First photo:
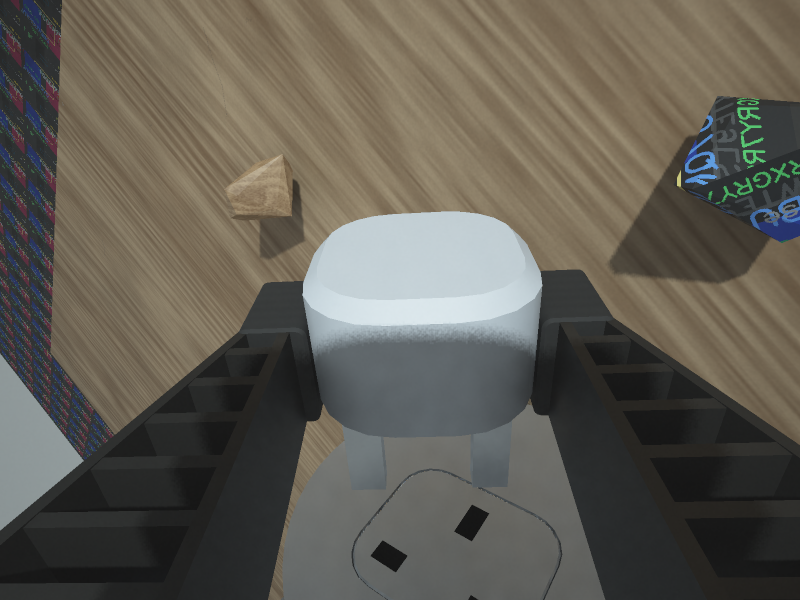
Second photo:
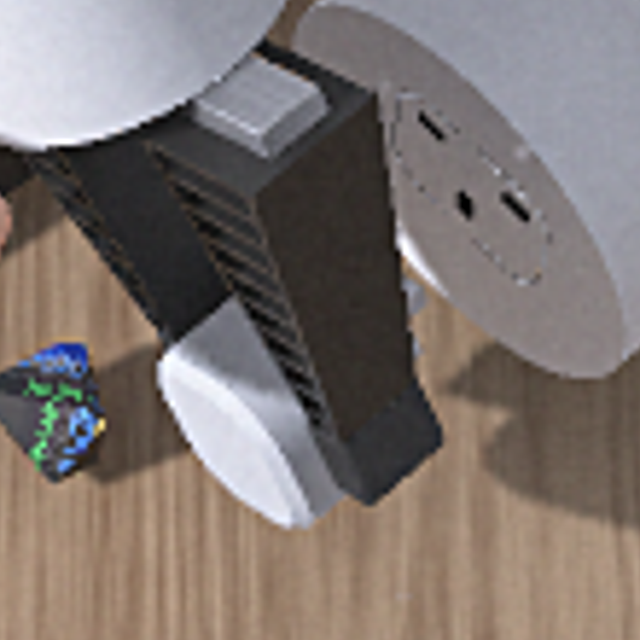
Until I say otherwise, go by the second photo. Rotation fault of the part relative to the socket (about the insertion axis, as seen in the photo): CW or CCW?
CCW
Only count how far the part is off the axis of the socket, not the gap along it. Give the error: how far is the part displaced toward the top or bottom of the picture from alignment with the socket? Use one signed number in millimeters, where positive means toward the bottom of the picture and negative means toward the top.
+7.7 mm
